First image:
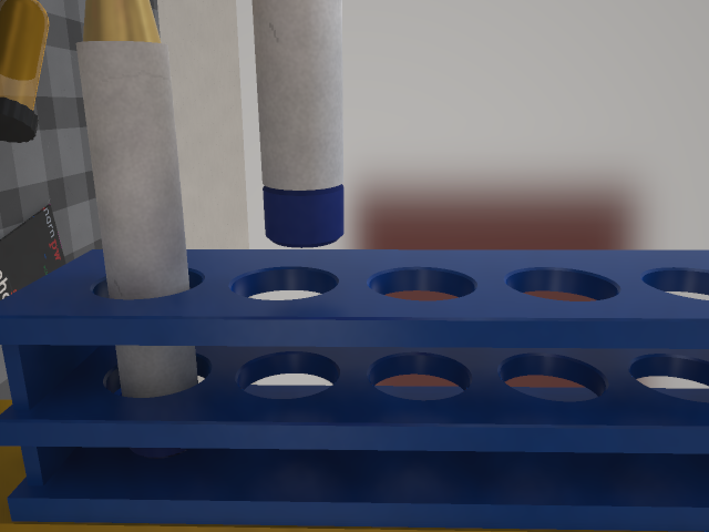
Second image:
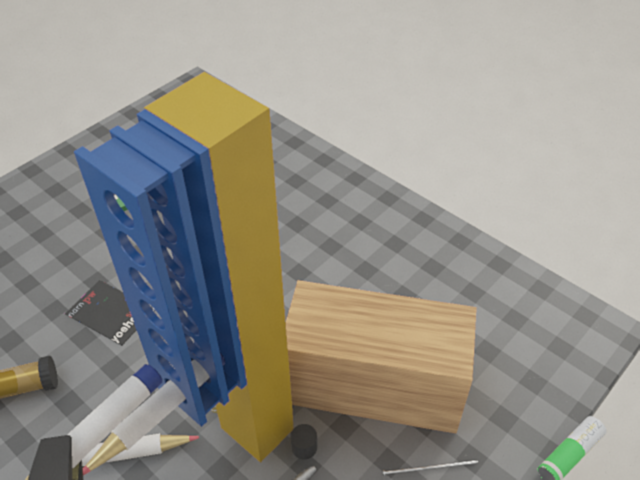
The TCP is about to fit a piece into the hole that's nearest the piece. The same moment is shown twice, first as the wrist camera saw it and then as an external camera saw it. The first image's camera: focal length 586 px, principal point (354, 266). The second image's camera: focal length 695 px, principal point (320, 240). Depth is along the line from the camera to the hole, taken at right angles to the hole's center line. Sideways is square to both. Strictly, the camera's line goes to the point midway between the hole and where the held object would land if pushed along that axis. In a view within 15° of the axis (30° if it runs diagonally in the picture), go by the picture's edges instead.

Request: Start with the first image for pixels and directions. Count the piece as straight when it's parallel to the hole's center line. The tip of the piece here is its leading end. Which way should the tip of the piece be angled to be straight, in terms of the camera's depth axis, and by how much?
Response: Toward the camera, 4°
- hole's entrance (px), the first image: (284, 281)
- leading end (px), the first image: (305, 237)
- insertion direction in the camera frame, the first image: [0.01, 0.96, 0.28]
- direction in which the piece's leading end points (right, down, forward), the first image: [0.00, 0.94, 0.34]
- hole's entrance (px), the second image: (168, 368)
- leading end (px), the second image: (154, 372)
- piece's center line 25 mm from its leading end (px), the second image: (122, 402)
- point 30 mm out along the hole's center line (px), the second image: (128, 402)
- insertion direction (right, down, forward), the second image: [0.66, -0.56, 0.50]
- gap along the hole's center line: 0.009 m
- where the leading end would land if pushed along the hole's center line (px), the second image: (165, 363)
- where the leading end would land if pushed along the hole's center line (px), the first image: (306, 279)
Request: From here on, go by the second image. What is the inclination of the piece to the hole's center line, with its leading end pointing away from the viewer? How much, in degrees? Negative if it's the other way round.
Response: 2
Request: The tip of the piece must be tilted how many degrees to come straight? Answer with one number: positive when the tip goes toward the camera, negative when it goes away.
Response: +2°
